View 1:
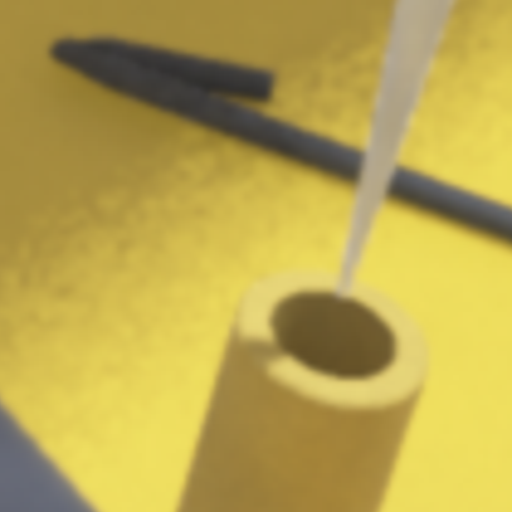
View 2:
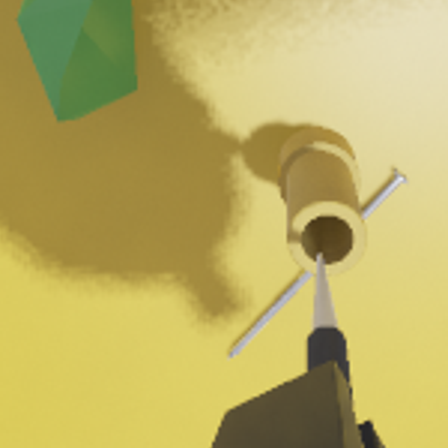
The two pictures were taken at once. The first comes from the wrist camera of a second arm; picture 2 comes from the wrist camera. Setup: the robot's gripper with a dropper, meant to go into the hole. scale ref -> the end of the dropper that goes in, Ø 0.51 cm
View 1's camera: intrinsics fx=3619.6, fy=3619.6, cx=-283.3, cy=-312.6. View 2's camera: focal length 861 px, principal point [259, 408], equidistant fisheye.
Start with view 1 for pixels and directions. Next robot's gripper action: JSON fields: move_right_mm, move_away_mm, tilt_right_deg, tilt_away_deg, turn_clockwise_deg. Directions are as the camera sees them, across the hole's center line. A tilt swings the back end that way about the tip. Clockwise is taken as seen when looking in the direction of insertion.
{"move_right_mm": 0.3, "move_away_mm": 2.1, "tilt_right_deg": 2, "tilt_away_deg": 0, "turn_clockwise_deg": 0}
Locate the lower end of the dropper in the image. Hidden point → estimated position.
[342, 294]
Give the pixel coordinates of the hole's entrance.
[333, 334]
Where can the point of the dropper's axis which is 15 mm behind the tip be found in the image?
[380, 157]
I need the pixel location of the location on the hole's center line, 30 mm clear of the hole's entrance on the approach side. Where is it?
[419, 64]
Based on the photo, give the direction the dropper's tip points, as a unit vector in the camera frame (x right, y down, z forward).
[-0.12, 0.84, 0.52]
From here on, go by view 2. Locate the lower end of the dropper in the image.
[319, 255]
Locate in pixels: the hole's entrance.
[327, 239]
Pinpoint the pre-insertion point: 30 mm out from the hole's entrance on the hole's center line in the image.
[335, 299]
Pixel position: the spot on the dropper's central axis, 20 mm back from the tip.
[322, 293]
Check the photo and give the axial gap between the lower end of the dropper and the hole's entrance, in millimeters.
6
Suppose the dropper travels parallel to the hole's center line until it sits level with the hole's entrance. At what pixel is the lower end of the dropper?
[318, 244]
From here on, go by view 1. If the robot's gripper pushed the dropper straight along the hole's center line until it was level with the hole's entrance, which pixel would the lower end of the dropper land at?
[324, 347]
